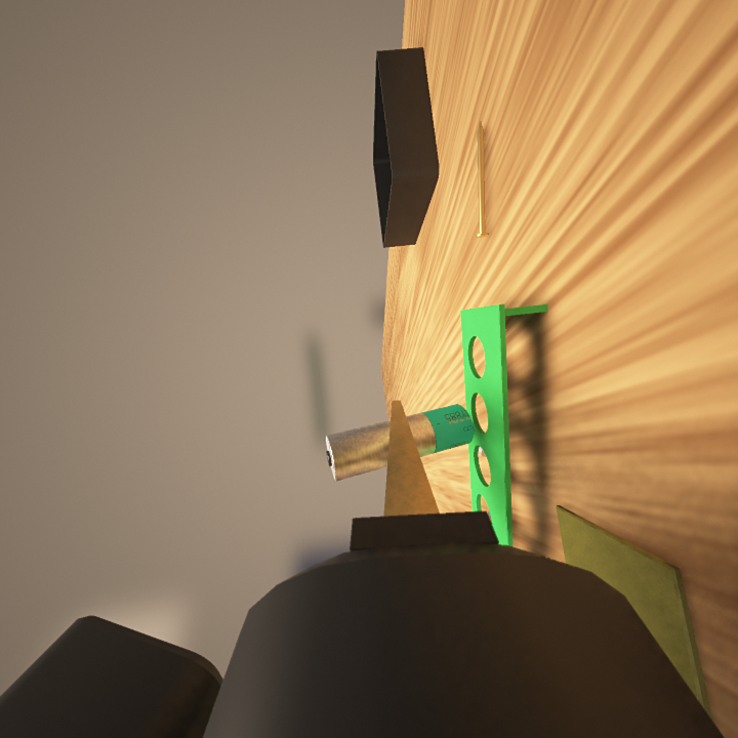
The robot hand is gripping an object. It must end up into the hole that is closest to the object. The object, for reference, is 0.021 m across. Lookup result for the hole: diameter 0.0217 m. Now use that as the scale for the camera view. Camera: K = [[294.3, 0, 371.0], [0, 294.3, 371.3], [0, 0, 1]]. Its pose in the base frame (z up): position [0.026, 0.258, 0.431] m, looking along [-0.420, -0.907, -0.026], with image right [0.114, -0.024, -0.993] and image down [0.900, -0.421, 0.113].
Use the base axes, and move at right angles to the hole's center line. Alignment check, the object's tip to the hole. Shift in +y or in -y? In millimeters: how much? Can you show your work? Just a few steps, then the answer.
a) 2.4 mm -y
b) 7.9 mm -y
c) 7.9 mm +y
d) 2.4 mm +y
Move down in the image ≈ -4.2 mm, along [0.97, -0.24, 0.00]
Move away from the camera ≈ -1.4 mm, along [-0.24, -0.97, 0.00]
y: -4.2 × -0.24 + -1.4 × -0.97 = 2.4 mm
=> d
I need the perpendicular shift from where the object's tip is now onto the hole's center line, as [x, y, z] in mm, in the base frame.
[-3.8, 2.3, 0.0]
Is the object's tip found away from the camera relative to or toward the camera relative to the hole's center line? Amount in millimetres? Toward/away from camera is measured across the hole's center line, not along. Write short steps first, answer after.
Tip at (462, 423), hole at (478, 413)
Gap along the axis ≈ 9.2 mm
Pushed straight in, it lands at (479, 421)
Its miss has a component of 0.9 px away from the camera
Scale that way ≈ 0.7 px/mm
Offset = 0.9 / 0.7 = 1.3 mm
=> 1.3 mm away
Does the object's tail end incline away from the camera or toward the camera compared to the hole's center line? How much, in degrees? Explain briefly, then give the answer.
If it were straight, the object would be seen about 73° from end-on
It's seen about 61° from end-on
Its tail end leans 73 - 61 = 12° toward the camera, so its tip points away from the camera
=> 12° toward
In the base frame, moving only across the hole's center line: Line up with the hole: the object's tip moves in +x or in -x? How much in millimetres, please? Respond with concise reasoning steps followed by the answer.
Move down in the image ≈ -4.2 mm, along [0.97, -0.24, 0.00]
Move away from the camera ≈ -1.4 mm, along [-0.24, -0.97, 0.00]
x: -4.2 × 0.97 + -1.4 × -0.24 = -3.7 mm
=> 3.7 mm -x
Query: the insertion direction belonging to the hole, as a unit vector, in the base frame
[0.00, 0.00, -1.00]
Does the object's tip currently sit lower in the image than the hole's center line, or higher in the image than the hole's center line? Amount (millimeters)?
4.2 mm lower
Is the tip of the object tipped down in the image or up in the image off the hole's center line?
up
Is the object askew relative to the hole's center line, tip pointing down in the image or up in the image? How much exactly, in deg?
7° up
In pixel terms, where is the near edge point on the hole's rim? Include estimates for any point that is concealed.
(486, 411)
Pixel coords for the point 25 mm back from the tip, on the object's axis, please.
(418, 434)
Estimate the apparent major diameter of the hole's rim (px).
42
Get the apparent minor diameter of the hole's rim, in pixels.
15
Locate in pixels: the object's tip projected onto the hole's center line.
(461, 415)
